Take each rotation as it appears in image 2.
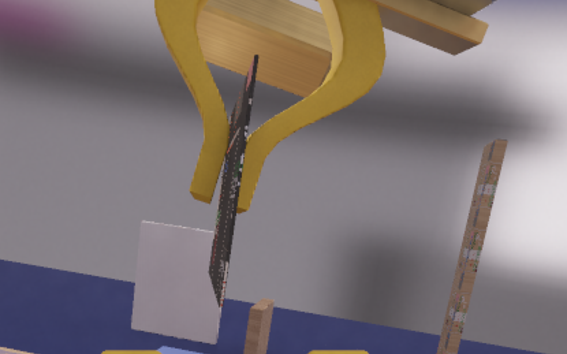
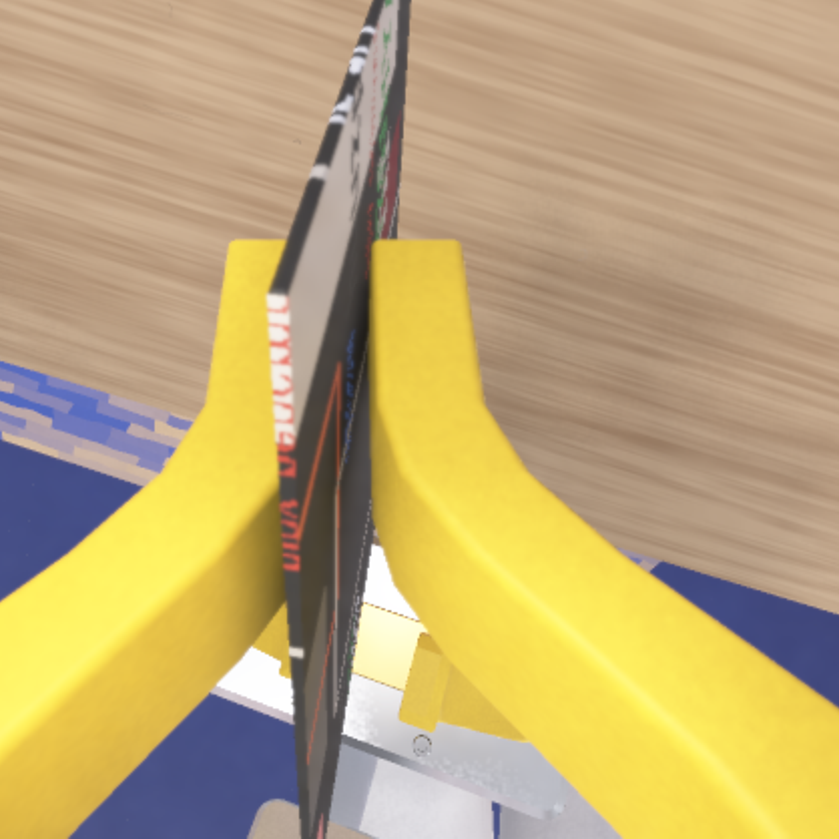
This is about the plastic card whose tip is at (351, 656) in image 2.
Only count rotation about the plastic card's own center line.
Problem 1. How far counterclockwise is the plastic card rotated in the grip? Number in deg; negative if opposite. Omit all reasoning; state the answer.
-9.5
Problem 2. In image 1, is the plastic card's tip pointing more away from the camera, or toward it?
Toward
